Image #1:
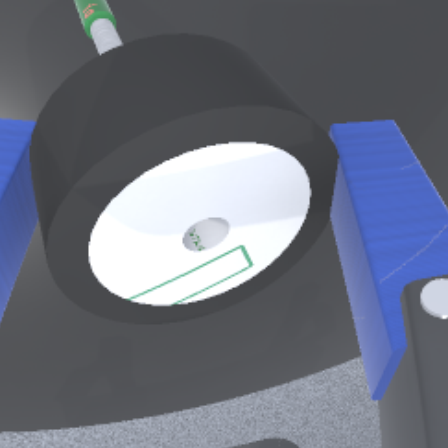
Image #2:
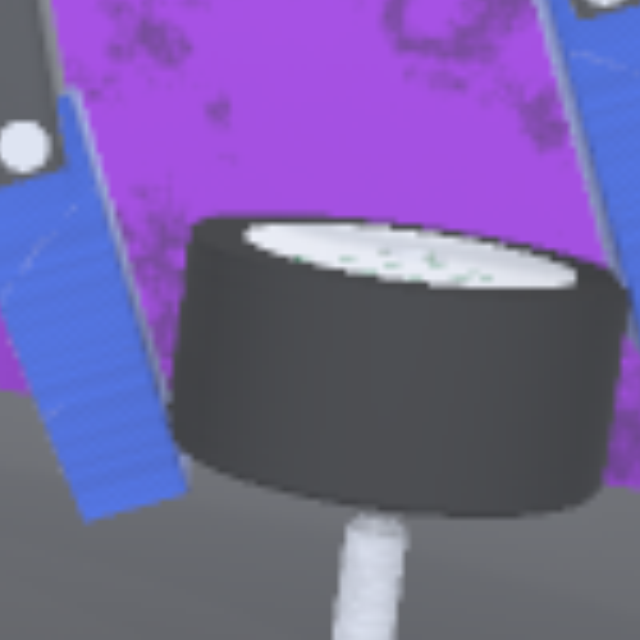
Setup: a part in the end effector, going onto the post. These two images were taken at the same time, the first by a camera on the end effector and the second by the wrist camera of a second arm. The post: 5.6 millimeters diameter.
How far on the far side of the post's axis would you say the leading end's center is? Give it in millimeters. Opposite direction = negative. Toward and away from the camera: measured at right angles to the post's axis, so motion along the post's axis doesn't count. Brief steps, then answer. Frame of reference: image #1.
Image #1: leading end at [160, 147], post at [152, 137]
Image #2: leading end at [383, 460], post at [378, 516]
Let g be the gap along the axis, d the offset away from image #1's camera, and s the offset to the right in image #1
s ≈ 0.4 mm
In image #1 it looks 2.0 mm out along the axis: 0.63 g + 0.77 d = 2.0
In image #2 it looks 5.2 mm out along the axis: 0.98 g - 0.2 d + 0.08 s = 5.2
Solving: g = 5.0 mm, d = -1.5 mm
So: -1.5

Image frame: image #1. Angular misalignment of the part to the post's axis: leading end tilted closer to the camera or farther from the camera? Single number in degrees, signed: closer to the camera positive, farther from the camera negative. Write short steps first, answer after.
If it were straight, the part would be seen about 41° from end-on
It's seen about 42° from end-on
Its tail end leans 42 - 41 = 1° farther from the camera, so its leading end points closer to the camera
So: 1
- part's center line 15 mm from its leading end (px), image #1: [194, 212]
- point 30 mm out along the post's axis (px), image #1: [222, 269]
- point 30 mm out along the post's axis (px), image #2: [418, 196]
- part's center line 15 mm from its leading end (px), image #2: [405, 302]
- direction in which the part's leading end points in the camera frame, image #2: [-0.13, 0.99, 0.08]
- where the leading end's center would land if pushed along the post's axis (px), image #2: [377, 512]
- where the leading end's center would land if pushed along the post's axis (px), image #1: [151, 129]
